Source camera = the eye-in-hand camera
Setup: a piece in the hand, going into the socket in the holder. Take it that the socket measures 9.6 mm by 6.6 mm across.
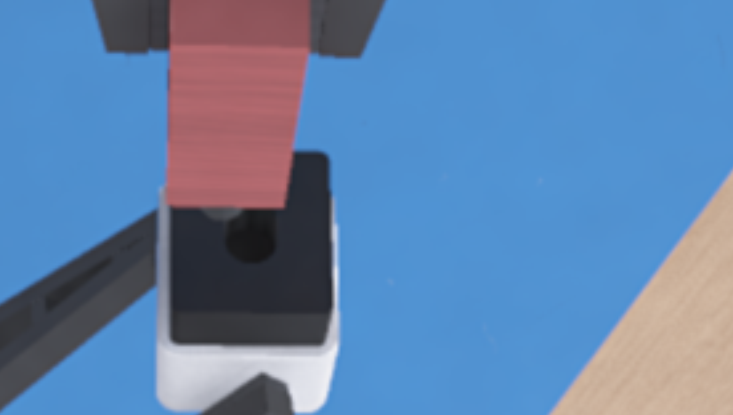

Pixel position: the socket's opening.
(251, 229)
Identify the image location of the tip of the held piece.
(221, 188)
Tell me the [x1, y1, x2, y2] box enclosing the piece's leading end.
[199, 158, 243, 219]
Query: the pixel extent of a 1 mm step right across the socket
8.1
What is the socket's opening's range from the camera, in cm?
19.2 cm
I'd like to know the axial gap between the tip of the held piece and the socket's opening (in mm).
11.5 mm
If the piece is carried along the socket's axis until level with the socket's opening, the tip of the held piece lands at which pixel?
(217, 243)
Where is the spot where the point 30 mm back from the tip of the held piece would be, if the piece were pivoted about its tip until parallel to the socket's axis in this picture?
(234, 6)
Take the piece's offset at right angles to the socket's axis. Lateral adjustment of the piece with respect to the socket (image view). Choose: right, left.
Right
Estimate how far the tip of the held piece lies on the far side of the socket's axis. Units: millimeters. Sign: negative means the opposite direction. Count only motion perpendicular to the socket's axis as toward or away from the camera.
-2.4
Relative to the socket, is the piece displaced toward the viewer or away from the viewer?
Toward the viewer
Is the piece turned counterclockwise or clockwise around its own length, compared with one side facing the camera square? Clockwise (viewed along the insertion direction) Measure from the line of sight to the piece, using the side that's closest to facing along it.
counterclockwise
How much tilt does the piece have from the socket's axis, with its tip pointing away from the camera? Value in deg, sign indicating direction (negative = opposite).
2
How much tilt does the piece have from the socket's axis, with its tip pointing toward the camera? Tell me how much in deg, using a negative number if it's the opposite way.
-2
